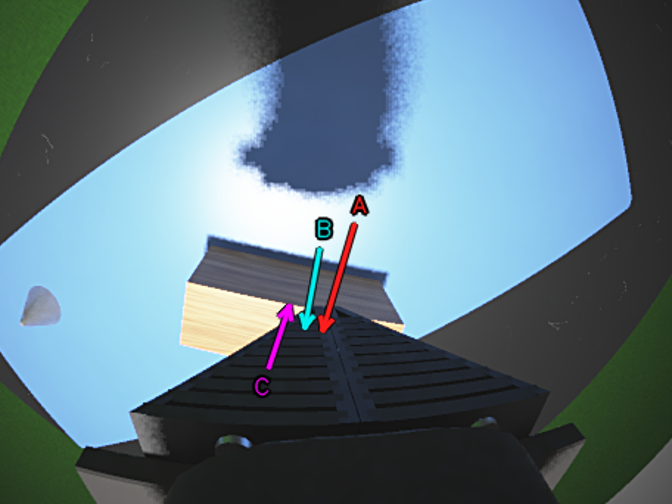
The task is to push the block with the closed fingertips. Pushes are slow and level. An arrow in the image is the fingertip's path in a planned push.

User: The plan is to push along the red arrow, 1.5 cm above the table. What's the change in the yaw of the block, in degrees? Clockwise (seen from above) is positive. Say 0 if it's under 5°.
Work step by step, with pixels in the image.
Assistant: The push goes from (354, 224) to (323, 330).
In the image, it goes mostly down.
The center of mass is at (290, 311). Projected to the push's height, it's at (290, 298).
The push's line passes right of the center of mass.
Pushing down, right of the center of mass, turns it clockwise.
Answer: 38
